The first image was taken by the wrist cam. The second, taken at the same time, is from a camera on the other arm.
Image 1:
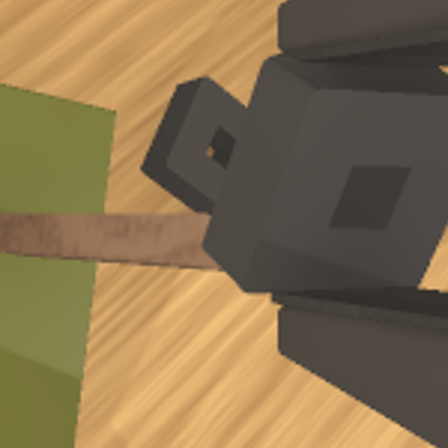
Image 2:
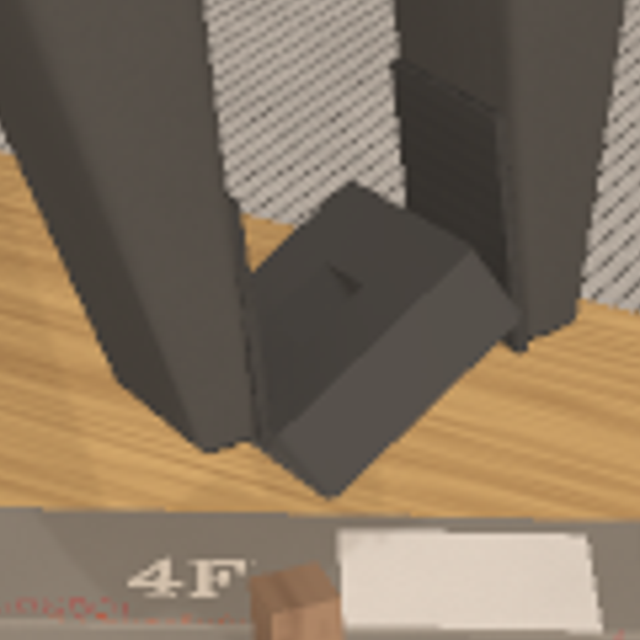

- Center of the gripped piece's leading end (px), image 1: (318, 159)
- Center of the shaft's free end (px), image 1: (219, 243)
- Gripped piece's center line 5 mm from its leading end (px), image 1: (348, 181)
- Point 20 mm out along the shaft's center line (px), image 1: (350, 248)
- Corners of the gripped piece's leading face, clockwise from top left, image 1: (262, 54), (443, 67), (367, 250), (197, 250)
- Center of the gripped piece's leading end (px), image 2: (367, 370)
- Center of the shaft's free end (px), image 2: (294, 588)
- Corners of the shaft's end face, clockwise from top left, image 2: (248, 578), (317, 561), (341, 598), (270, 614)
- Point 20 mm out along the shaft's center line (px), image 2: (278, 385)
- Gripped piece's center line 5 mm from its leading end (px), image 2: (336, 330)
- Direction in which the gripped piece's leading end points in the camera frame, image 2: [0.54, 0.63, 0.55]
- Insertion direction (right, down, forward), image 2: [0.07, 0.85, 0.53]
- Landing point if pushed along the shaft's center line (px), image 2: (378, 546)
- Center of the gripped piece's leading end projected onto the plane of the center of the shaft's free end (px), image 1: (206, 166)

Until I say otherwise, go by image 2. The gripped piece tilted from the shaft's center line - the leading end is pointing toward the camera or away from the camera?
Away

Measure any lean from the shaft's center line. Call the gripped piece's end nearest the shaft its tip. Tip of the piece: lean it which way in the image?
Left

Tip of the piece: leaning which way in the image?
Right

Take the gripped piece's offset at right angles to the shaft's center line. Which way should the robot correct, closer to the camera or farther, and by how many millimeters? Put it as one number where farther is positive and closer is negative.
-5.8 mm

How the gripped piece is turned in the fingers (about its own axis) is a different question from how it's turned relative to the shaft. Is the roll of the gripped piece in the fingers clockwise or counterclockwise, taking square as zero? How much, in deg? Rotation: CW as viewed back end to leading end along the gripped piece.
Clockwise, 1.4°

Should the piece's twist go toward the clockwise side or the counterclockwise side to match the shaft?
clockwise

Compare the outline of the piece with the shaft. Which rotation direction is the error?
Counterclockwise

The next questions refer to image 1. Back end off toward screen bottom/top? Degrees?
Toward screen bottom, 29.4°

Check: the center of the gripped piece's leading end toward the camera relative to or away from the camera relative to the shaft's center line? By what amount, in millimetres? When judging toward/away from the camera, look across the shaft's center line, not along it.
Toward, 1.8 mm

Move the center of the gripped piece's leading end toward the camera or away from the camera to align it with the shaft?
Away
